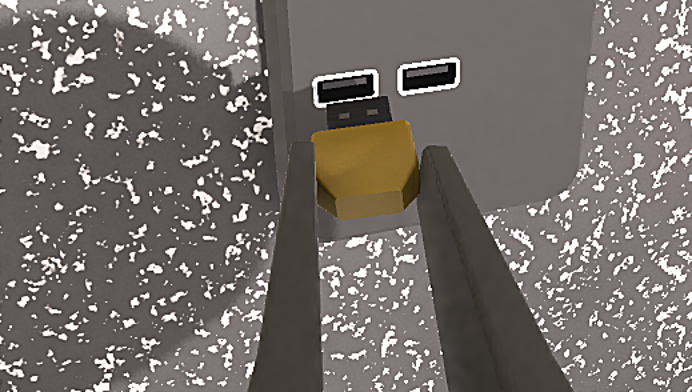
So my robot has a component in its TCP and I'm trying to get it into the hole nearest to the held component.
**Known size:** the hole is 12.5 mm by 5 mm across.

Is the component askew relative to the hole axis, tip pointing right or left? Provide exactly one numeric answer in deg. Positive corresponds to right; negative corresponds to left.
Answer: 14.8

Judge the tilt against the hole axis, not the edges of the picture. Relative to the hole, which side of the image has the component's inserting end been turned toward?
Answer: Right

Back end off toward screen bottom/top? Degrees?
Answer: Toward screen bottom, 10.5°

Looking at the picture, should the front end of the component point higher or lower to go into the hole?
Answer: lower

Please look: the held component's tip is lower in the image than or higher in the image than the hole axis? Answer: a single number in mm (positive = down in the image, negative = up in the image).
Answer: 0

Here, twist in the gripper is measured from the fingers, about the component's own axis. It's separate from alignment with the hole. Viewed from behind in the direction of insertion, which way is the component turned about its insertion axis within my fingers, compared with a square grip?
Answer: Anticlockwise

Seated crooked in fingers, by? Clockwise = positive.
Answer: -11.3°

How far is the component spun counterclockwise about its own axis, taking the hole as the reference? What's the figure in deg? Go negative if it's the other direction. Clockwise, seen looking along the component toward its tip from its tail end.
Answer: 6.8

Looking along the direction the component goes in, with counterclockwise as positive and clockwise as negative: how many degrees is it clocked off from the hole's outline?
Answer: 6.8°

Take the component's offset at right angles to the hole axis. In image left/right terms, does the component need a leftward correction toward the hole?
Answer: No
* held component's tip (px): x=357, y=109
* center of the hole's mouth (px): x=346, y=88
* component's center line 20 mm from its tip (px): x=364, y=167
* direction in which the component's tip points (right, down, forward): [-0.01, -0.56, 0.83]
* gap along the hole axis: 13 mm
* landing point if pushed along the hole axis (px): x=338, y=89
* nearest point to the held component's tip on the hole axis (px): x=366, y=107
